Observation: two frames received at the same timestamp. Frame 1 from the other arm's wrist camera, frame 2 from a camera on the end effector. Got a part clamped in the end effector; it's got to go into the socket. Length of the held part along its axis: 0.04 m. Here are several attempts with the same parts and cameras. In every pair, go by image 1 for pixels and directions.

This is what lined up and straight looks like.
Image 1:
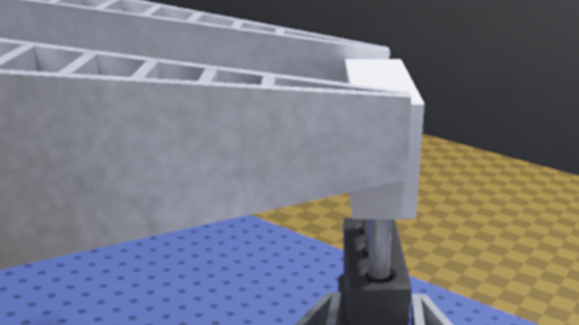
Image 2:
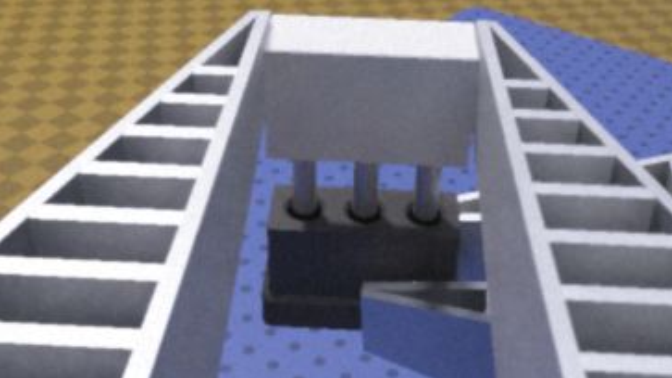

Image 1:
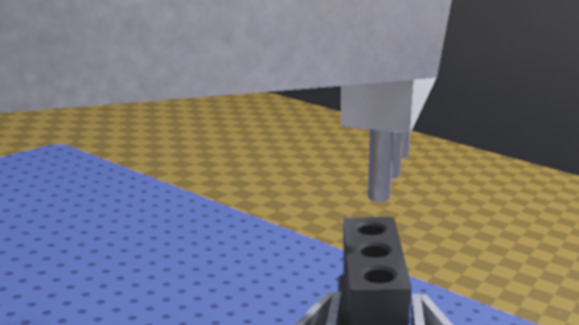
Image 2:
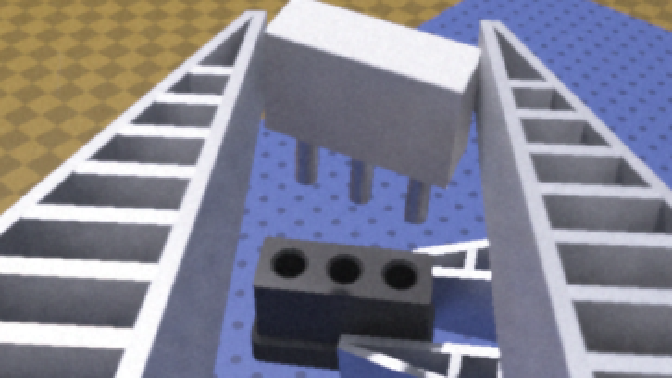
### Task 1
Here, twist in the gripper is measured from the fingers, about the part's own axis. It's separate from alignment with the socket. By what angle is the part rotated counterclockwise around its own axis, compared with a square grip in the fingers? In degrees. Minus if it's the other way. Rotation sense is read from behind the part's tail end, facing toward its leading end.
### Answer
-21

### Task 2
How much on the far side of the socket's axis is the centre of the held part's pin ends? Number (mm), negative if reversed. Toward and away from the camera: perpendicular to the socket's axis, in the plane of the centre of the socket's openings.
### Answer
-2.4

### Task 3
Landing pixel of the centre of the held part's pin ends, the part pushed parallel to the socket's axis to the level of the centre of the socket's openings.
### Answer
(386, 254)

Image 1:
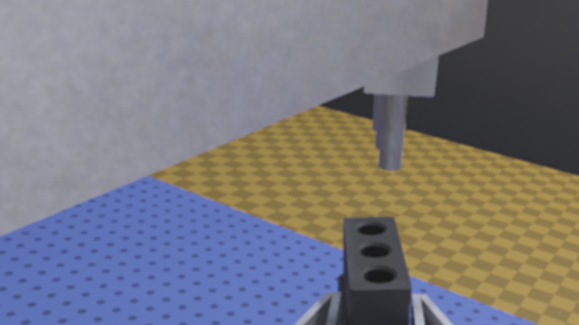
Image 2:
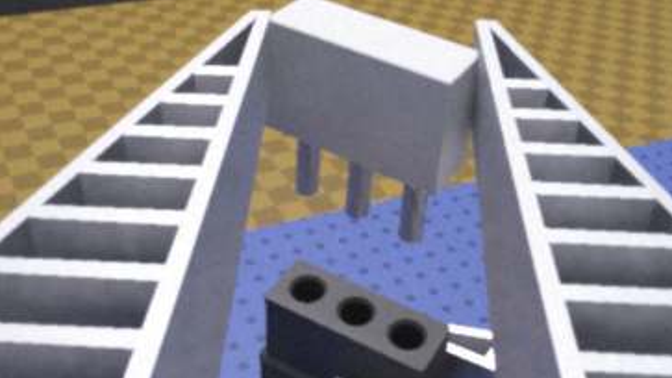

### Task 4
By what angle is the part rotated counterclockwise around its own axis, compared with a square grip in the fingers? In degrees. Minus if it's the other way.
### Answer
-29

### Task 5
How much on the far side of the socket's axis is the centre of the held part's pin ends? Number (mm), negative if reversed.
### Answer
2.1

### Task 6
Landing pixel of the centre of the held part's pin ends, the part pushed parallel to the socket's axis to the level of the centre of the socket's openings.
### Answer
(381, 246)

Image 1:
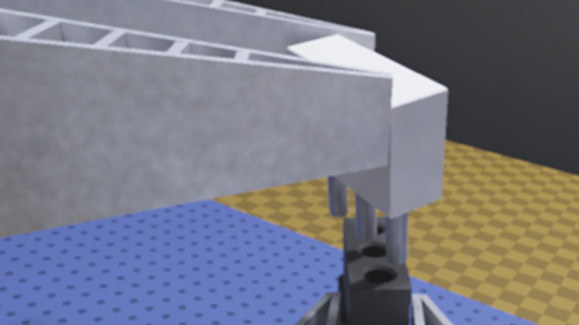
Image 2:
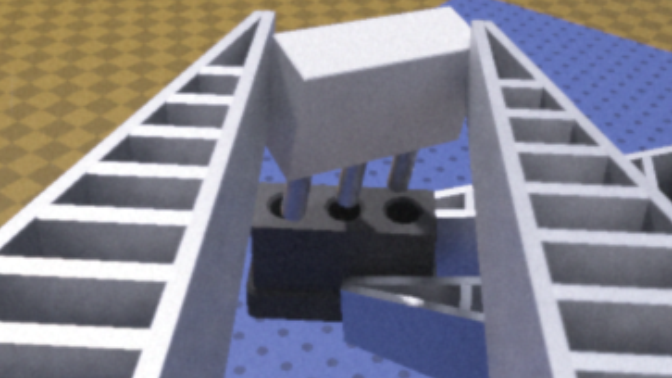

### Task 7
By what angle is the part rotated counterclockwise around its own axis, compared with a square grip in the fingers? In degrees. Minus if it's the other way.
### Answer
30

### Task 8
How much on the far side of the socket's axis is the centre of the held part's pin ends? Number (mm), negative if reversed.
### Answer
-0.6

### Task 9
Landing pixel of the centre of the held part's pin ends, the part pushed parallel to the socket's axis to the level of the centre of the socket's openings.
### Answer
(366, 250)

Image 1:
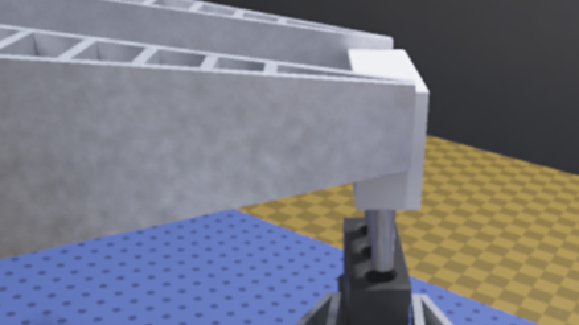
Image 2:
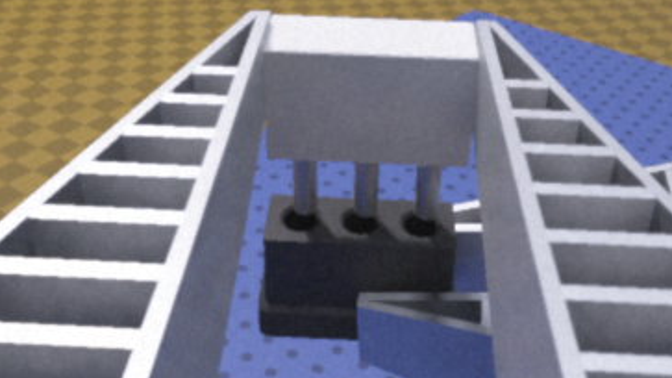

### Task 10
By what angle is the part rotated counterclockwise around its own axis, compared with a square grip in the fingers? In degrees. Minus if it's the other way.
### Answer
0

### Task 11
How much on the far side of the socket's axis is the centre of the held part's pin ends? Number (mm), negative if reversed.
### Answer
-0.8

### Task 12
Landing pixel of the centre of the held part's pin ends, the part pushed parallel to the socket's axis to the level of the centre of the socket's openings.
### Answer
(377, 251)

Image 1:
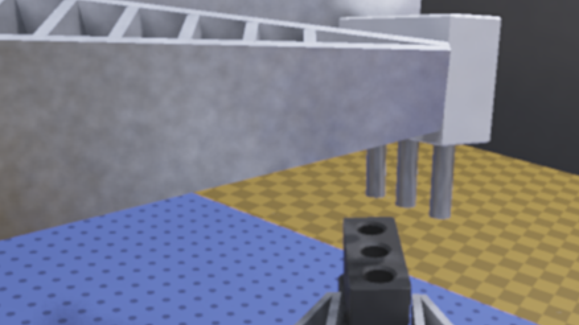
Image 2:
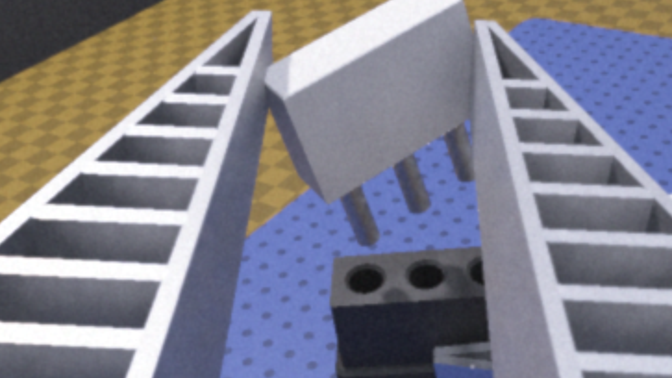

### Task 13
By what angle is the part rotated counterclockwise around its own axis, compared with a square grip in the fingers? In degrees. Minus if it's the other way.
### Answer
31

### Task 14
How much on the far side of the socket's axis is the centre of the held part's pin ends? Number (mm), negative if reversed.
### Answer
0.8

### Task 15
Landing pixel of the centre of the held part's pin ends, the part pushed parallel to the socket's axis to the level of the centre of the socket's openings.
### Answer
(402, 249)
